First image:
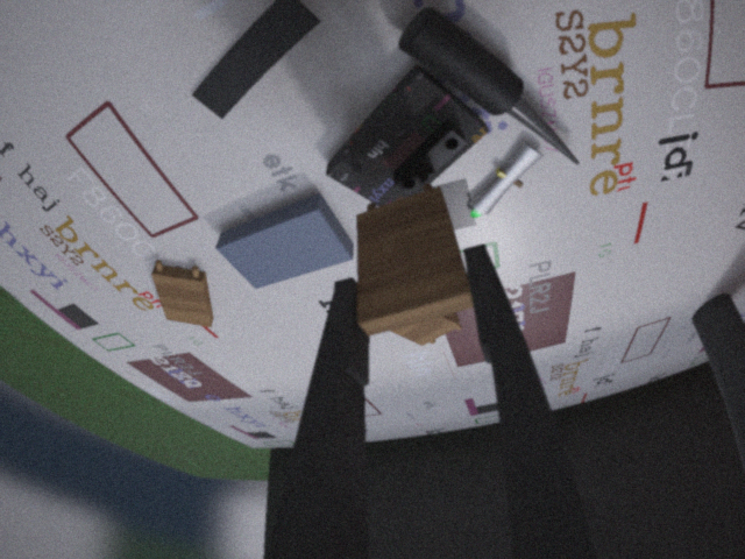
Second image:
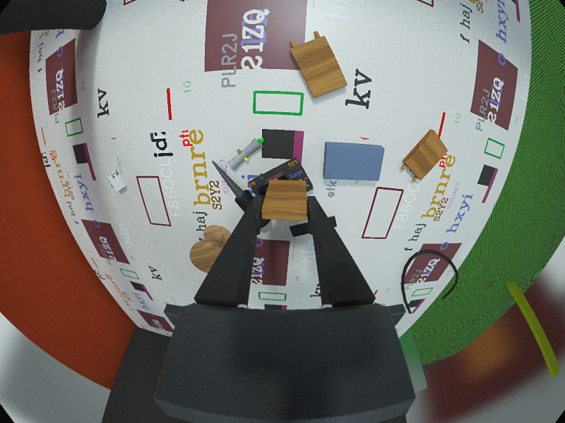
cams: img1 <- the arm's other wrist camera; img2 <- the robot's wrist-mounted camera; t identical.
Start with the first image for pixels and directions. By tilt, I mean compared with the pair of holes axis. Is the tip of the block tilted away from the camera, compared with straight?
Yes
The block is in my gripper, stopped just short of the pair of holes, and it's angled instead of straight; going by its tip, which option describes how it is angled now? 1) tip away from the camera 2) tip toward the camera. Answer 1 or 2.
1
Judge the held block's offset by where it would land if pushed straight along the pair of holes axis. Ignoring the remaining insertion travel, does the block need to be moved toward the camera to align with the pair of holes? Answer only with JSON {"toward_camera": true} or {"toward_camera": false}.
{"toward_camera": true}
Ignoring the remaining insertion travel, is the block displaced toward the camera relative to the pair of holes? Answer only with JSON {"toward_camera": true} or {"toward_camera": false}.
{"toward_camera": false}
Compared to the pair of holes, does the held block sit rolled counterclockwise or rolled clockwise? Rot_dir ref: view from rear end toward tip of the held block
Clockwise
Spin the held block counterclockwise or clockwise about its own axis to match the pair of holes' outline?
Counterclockwise
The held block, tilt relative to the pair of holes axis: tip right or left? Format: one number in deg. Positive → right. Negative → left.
-2
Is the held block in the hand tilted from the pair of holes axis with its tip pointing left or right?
Left
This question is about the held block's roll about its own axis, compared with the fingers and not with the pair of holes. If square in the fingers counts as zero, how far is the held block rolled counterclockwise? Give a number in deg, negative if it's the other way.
0
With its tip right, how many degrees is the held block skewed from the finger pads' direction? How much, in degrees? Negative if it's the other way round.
-4
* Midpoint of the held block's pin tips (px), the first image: (399, 196)
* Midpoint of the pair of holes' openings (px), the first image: (429, 164)
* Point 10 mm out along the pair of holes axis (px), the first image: (432, 178)
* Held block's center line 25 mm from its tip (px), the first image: (405, 233)
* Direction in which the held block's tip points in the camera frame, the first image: [-0.04, -0.72, 0.69]
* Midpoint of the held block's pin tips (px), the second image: (288, 180)
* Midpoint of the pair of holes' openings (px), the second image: (272, 188)
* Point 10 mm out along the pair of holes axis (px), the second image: (271, 192)
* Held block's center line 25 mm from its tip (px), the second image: (286, 191)
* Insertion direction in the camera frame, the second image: [0.03, -0.54, 0.84]
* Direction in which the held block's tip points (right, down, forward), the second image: [0.07, -0.57, 0.82]
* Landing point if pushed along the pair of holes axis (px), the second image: (288, 179)
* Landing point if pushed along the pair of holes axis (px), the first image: (399, 195)
